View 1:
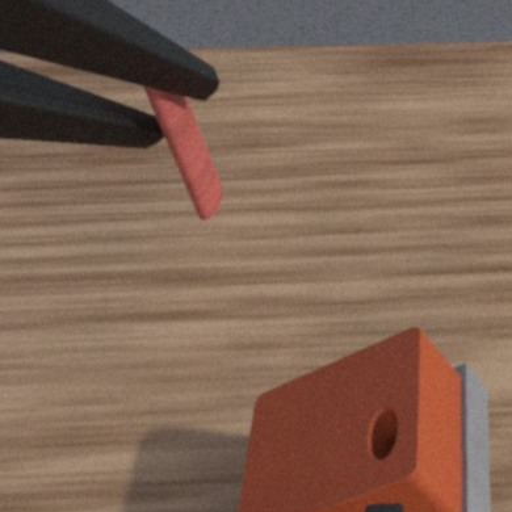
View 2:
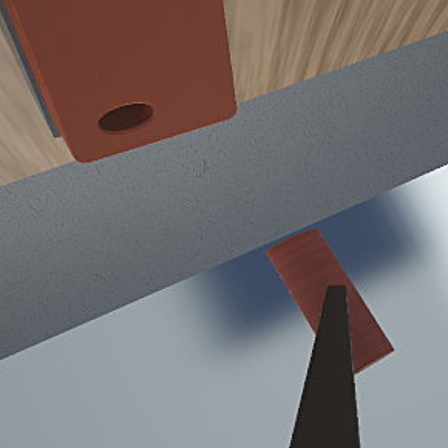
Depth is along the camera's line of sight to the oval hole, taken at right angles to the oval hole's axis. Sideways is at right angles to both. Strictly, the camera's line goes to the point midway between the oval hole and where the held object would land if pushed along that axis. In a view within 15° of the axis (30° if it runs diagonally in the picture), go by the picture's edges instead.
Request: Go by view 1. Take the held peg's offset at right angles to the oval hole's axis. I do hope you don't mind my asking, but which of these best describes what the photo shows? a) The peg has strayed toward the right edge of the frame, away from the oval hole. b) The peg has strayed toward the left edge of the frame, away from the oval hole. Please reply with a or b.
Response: a
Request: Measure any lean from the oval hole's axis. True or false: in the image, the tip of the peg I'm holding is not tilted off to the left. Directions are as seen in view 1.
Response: False
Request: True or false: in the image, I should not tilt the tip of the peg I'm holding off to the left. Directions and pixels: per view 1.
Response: True
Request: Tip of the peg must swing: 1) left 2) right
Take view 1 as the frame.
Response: 2
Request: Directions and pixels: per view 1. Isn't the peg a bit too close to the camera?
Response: No
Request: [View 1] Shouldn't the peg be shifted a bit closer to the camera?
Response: Yes
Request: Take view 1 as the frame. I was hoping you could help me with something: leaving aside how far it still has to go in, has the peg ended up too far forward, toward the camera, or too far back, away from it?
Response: back
